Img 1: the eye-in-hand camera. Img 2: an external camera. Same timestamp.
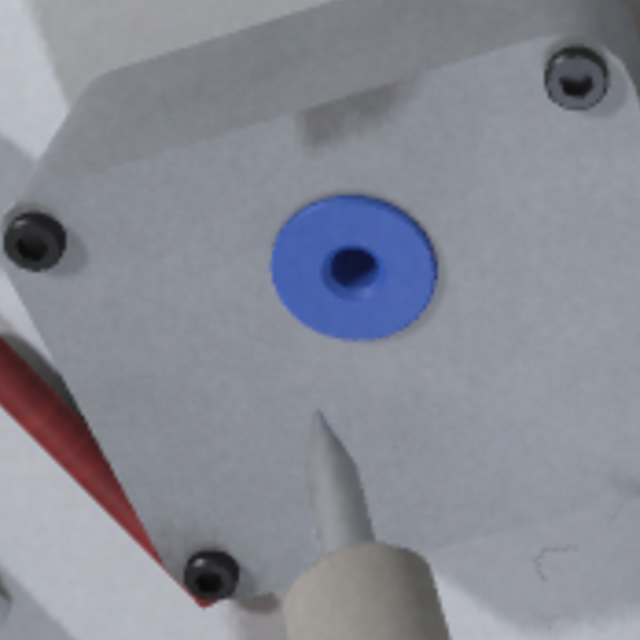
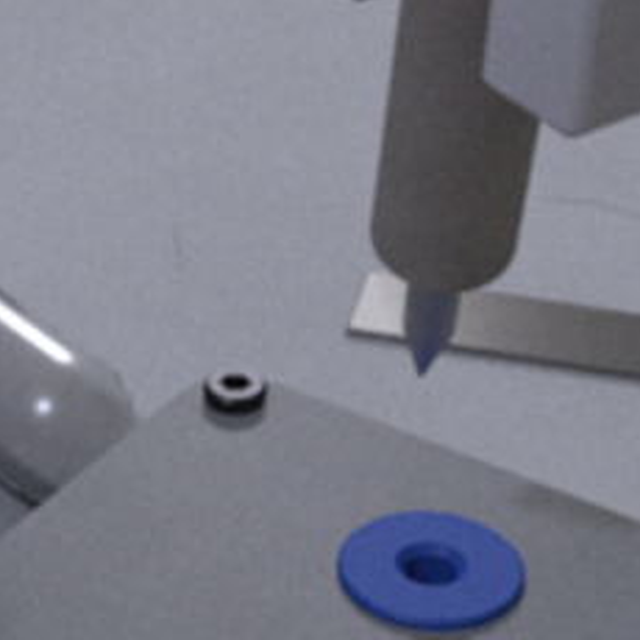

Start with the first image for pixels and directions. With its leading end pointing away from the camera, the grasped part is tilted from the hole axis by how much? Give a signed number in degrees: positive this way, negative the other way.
-9.1
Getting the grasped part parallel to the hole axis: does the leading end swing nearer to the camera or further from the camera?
Further
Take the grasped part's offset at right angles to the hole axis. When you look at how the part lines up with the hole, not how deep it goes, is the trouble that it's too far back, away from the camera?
Yes
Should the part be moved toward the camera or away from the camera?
toward the camera
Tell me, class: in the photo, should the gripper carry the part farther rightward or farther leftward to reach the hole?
It should carry it farther rightward.
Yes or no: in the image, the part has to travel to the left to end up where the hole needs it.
No
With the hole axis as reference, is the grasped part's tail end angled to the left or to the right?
Right
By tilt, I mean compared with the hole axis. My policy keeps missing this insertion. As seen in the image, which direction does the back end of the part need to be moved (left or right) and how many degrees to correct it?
Left, 19.0 degrees
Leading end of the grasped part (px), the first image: [316, 413]
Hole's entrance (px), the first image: [353, 273]
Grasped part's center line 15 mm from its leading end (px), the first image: [345, 534]
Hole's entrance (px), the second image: [431, 563]
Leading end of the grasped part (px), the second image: [420, 373]
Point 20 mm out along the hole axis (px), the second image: [446, 396]
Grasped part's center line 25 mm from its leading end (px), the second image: [447, 210]
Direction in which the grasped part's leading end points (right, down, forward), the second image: [-0.07, 0.69, 0.72]
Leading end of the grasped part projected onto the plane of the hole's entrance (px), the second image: [404, 565]
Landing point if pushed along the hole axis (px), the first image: [342, 290]
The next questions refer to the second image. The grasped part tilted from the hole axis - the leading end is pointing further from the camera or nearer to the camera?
Further
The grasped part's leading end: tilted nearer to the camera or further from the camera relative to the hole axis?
Further
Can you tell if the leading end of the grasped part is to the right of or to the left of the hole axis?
Left
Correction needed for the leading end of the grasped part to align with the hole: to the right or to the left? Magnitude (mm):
Right, 2.6 mm
